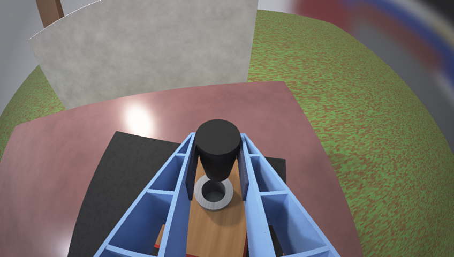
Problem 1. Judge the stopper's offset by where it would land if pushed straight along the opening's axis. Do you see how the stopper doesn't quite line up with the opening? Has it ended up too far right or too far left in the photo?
It's ended up too far right.
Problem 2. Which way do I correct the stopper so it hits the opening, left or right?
left
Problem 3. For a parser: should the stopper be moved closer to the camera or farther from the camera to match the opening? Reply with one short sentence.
It should be moved closer to the camera.
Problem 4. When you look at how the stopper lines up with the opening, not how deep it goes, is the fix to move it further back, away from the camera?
No
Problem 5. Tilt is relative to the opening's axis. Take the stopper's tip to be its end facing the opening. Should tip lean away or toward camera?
away
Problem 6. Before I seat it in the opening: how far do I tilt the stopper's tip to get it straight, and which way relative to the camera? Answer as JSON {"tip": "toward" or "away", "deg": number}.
{"tip": "away", "deg": 3.1}
